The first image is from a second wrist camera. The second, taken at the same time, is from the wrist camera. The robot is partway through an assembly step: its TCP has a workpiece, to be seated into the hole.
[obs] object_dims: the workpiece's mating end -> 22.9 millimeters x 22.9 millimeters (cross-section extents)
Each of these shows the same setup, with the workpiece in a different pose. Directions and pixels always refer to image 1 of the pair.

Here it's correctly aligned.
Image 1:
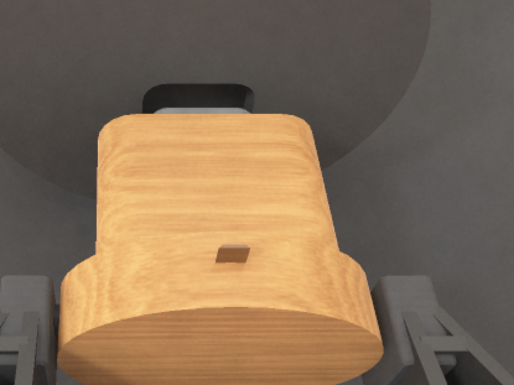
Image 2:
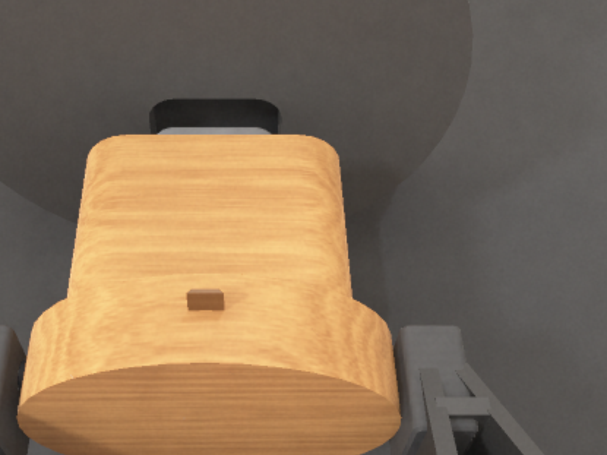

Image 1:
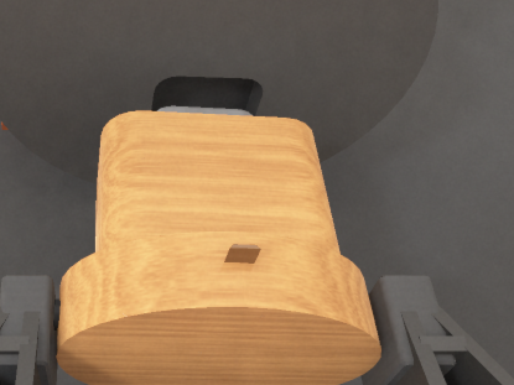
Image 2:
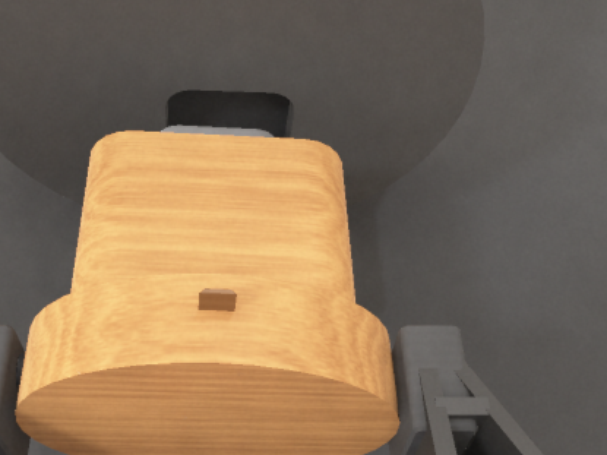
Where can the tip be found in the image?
(196, 141)
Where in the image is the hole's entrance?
(203, 114)
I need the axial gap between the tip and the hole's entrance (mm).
9.9 mm

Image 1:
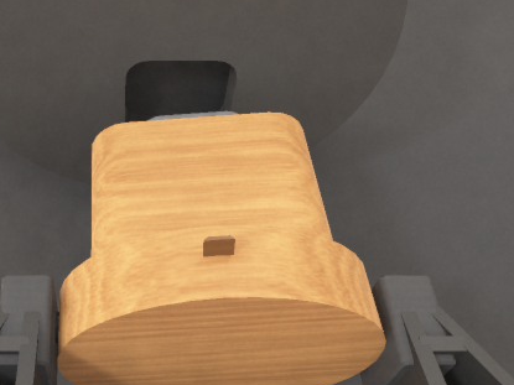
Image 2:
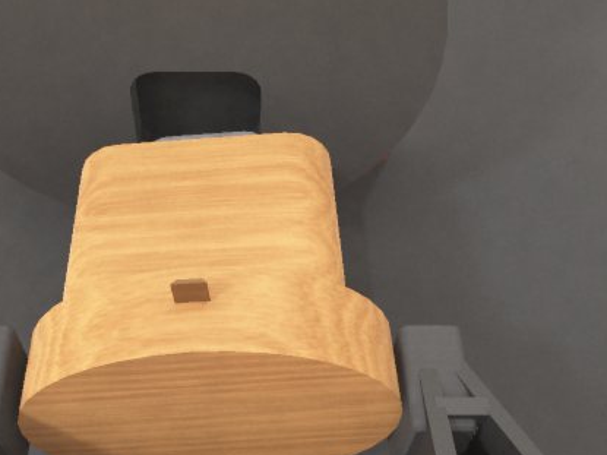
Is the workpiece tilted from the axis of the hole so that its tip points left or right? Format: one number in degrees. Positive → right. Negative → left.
-1
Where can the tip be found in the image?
(192, 148)
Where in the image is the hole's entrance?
(178, 102)
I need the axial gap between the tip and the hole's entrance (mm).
10.5 mm

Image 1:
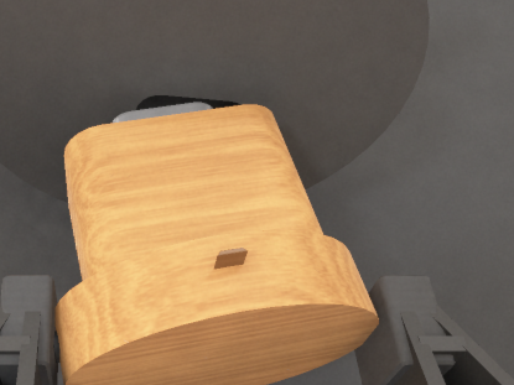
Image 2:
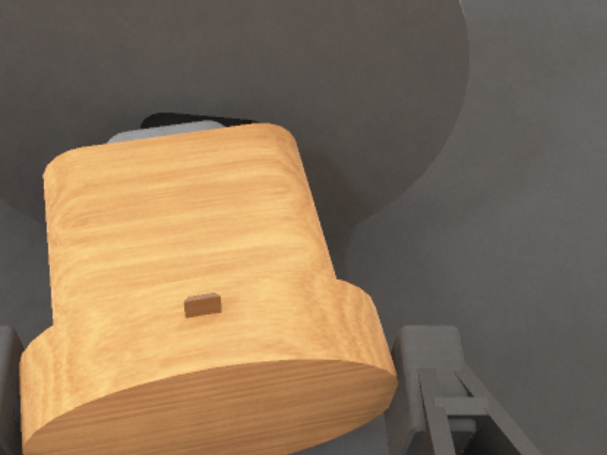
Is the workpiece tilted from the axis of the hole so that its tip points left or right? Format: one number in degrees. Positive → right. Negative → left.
-10
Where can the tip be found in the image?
(159, 140)
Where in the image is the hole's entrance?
(184, 136)
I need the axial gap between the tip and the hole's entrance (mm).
3.4 mm

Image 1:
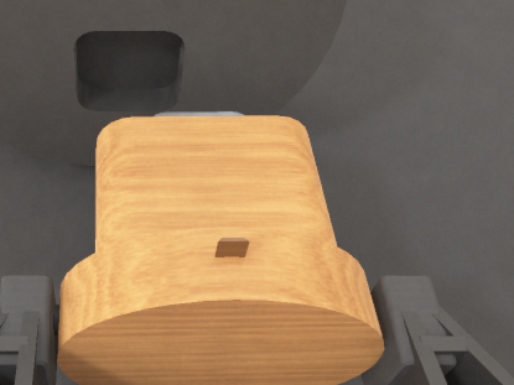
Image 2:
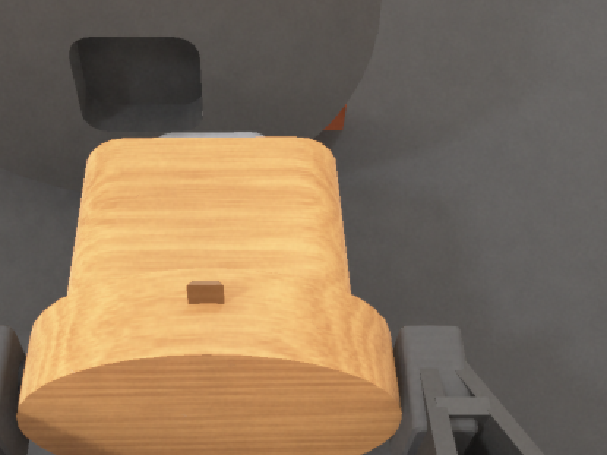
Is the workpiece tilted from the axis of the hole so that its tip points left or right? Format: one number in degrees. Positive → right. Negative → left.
-1
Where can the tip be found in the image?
(194, 147)
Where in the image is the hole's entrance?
(128, 73)
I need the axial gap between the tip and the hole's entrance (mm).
16.0 mm
